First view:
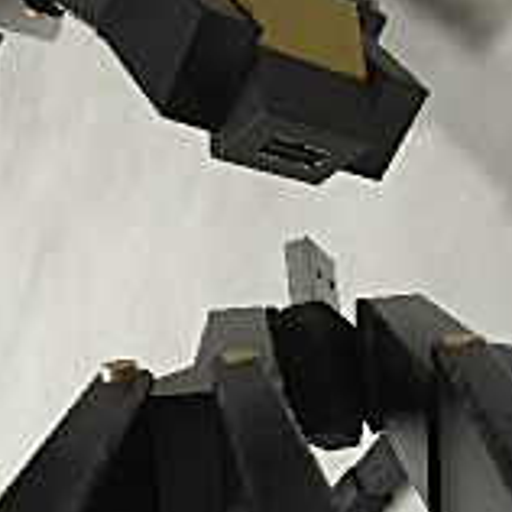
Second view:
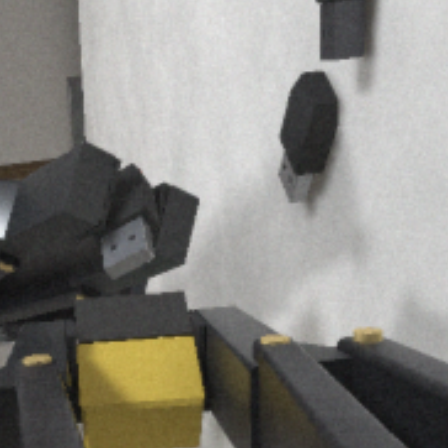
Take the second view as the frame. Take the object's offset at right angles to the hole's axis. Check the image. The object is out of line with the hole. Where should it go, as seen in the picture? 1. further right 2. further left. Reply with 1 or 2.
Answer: 2
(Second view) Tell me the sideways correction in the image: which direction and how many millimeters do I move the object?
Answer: Left, 1.5 mm
